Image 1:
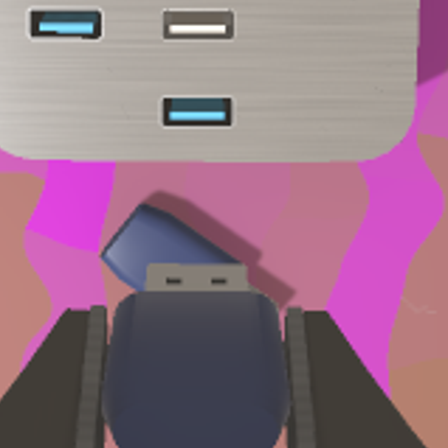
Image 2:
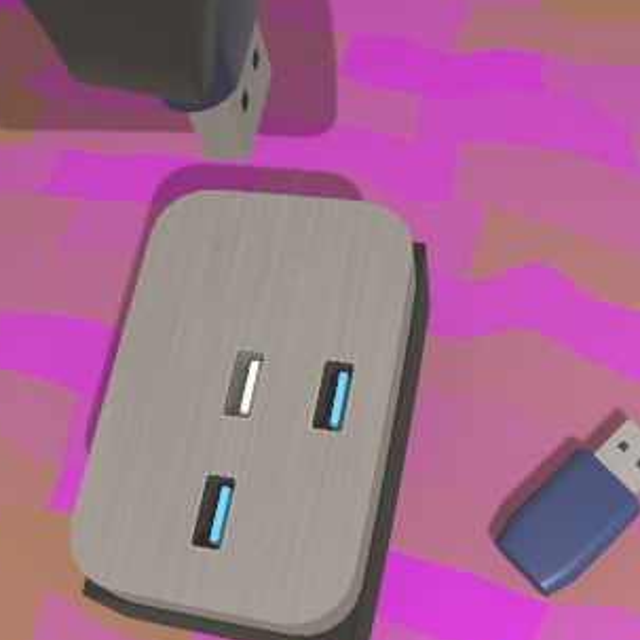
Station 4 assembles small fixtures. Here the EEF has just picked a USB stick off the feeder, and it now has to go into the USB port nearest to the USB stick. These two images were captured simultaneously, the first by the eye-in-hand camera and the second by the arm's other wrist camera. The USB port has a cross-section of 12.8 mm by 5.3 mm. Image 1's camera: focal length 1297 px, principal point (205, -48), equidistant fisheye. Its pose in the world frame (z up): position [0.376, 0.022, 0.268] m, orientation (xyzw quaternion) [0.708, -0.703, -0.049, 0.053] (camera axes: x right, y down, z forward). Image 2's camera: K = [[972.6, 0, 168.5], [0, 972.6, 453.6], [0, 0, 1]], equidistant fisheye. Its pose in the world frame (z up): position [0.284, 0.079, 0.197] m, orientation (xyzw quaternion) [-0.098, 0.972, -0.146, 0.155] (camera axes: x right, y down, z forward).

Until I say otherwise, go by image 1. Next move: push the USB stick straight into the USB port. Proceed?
Yes. It's lined up and straight, so slide it straight in.
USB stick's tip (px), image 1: (196, 280)
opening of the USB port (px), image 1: (197, 112)
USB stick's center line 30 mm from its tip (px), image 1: (195, 392)
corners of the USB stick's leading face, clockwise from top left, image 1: (147, 262), (245, 263), (245, 296), (147, 296)
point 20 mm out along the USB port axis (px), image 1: (197, 143)
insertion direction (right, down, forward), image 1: [-0.01, -0.14, 0.99]
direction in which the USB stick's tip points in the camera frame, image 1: [0.00, -0.14, 0.99]
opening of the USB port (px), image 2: (333, 395)
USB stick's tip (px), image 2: (240, 114)
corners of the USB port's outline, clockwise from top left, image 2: (325, 359), (354, 363), (341, 432), (311, 428)
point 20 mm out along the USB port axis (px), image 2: (317, 347)
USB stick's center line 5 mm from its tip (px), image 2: (229, 83)
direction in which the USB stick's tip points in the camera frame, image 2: [0.27, 0.31, 0.91]
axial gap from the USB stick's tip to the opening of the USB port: 78 mm
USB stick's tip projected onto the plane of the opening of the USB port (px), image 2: (334, 395)
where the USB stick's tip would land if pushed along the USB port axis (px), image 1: (197, 113)
